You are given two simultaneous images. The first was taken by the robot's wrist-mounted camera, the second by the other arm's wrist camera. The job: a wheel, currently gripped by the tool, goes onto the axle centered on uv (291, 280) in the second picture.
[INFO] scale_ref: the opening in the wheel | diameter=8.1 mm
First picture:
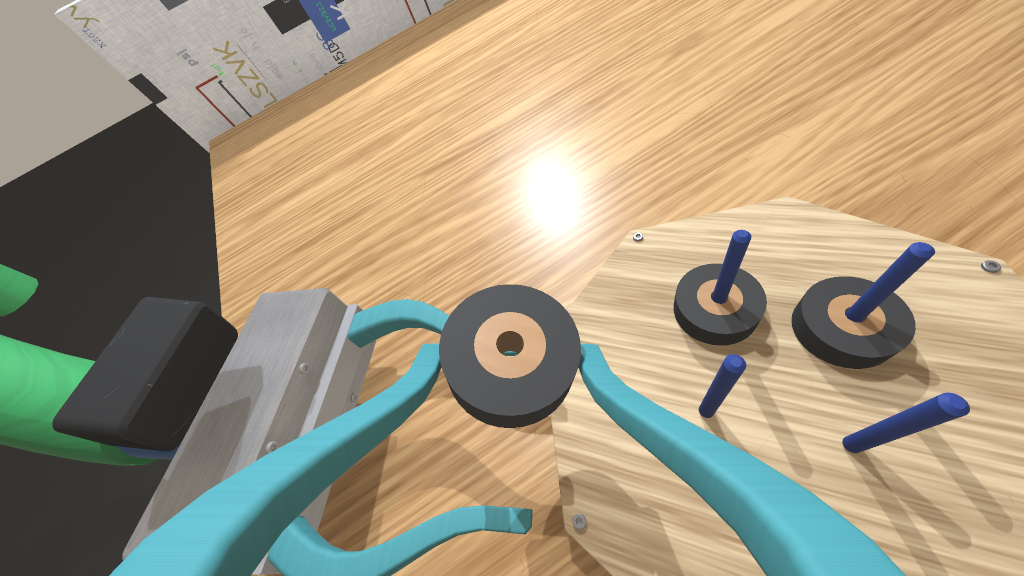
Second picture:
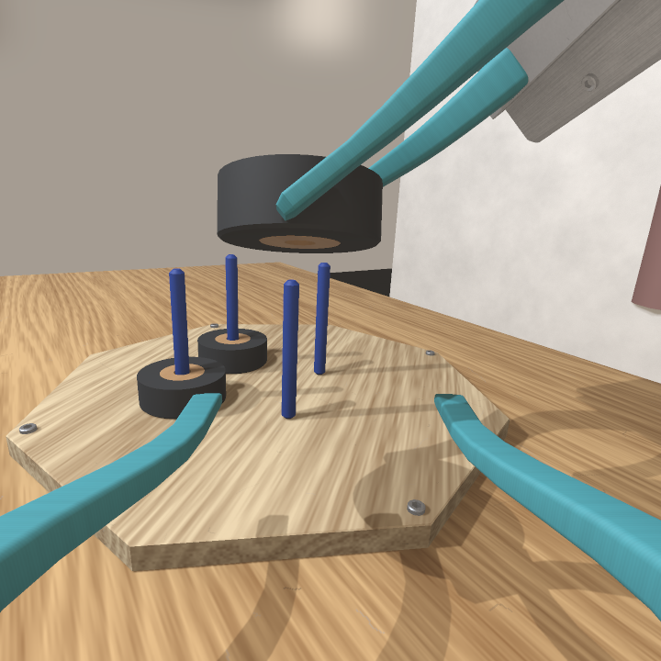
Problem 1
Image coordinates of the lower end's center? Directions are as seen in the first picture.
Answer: x=510, y=362
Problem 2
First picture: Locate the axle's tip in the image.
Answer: x=736, y=361
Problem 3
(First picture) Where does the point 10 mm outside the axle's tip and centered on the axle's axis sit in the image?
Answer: x=743, y=350
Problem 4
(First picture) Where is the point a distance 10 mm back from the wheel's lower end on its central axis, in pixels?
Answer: x=510, y=350
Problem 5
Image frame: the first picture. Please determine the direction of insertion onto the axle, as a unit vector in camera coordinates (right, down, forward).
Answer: [0.26, 0.52, 0.82]
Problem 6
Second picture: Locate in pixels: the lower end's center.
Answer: x=300, y=242
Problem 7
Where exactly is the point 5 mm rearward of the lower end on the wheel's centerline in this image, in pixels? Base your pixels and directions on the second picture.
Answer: x=300, y=223
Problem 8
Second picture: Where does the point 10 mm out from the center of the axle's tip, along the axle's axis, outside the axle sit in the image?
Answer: x=292, y=256
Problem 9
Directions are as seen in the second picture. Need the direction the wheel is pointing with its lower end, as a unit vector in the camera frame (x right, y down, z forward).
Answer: [-0.02, 1.00, 0.04]
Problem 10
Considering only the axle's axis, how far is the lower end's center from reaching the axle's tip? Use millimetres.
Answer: 24 mm
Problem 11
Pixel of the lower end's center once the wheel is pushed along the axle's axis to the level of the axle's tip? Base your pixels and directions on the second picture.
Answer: x=297, y=332
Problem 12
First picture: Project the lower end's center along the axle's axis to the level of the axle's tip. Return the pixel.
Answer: x=526, y=385
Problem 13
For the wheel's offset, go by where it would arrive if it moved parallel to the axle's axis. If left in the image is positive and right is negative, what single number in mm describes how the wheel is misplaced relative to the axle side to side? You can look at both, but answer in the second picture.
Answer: -2 mm
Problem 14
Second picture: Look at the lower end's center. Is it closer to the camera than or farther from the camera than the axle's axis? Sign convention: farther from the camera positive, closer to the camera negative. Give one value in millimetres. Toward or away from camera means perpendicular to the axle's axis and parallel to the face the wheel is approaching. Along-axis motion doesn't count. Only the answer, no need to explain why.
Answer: -72
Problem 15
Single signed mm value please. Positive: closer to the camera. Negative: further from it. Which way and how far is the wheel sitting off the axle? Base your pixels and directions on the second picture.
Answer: 72
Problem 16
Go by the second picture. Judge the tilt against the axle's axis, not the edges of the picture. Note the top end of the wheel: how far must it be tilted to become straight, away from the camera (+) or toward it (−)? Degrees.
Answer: -15°
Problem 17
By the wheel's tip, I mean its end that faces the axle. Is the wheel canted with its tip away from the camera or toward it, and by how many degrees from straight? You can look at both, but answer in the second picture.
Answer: Tip toward the camera, 15°
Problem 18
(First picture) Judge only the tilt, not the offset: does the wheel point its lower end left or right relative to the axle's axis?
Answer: left
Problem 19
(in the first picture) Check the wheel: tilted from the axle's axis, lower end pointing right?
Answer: no
